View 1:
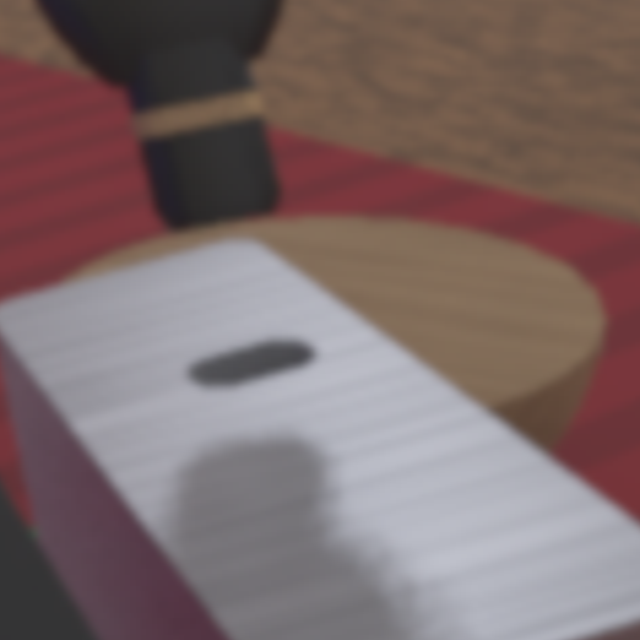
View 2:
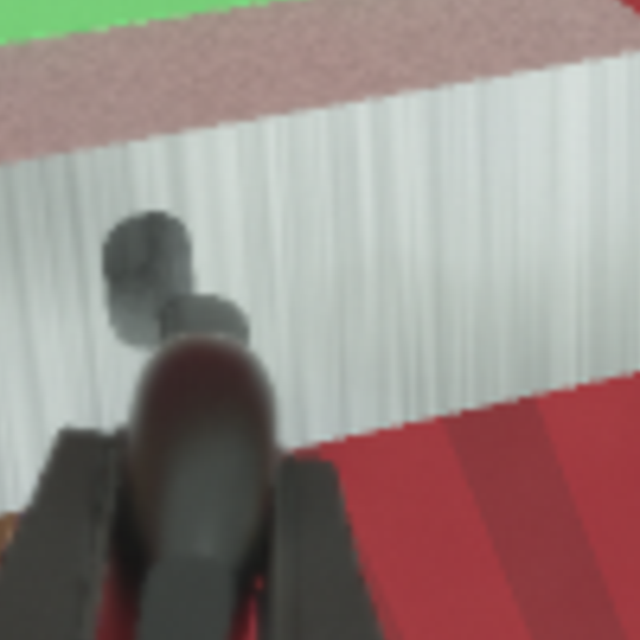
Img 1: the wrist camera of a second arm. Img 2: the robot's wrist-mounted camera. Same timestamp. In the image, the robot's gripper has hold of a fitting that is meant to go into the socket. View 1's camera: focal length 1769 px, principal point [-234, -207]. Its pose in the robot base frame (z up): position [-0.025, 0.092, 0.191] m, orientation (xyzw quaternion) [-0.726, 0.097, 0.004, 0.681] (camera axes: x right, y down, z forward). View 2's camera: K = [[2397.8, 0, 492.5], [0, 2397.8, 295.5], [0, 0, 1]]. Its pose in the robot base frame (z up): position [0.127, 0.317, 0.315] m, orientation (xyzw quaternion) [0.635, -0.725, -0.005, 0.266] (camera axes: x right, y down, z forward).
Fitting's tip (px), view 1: [223, 223]
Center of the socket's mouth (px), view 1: [251, 363]
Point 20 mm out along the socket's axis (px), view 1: [215, 187]
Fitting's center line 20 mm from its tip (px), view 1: [178, 40]
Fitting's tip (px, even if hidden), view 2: [197, 354]
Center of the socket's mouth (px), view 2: [149, 281]
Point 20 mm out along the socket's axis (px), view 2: [210, 375]
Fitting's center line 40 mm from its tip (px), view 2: [183, 588]
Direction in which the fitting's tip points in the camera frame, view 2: [-0.09, -0.41, 0.91]
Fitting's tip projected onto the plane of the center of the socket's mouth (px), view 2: [149, 280]
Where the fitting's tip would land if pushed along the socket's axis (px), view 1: [251, 362]
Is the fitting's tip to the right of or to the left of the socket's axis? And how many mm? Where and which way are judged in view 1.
Right, 0.1 mm
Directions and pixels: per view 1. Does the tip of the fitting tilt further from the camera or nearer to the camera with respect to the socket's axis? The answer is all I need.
Nearer
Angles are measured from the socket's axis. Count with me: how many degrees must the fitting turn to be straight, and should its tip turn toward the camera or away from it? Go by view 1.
18 degrees, away from the camera.
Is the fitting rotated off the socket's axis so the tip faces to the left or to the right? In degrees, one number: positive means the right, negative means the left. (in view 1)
2
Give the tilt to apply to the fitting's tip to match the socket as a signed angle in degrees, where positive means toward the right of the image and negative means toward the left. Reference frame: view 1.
-2°
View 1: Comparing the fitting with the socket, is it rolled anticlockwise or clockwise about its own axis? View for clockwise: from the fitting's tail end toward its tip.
Clockwise
